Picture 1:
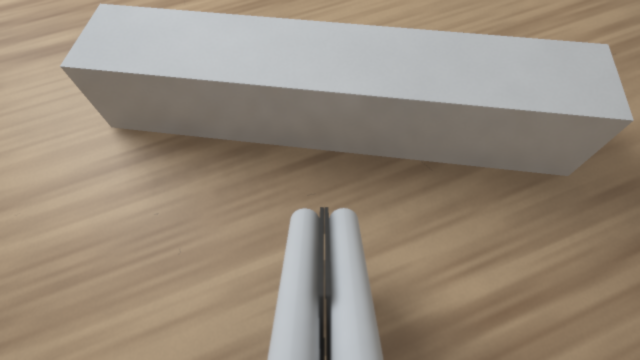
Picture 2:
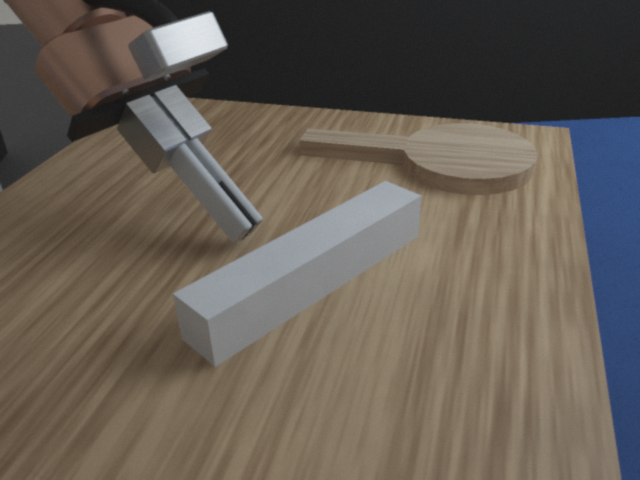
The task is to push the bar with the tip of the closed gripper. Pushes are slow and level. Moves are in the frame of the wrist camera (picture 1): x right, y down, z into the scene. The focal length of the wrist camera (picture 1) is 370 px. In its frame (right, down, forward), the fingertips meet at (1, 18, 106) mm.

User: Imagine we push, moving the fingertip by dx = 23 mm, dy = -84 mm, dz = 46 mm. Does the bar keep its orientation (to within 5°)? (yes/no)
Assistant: no

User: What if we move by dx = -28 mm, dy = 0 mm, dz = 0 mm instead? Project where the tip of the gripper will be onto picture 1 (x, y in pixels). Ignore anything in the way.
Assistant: (226, 242)

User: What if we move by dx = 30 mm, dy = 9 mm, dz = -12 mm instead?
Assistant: (442, 284)

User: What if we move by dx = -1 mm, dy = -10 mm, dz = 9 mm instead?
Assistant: (321, 206)
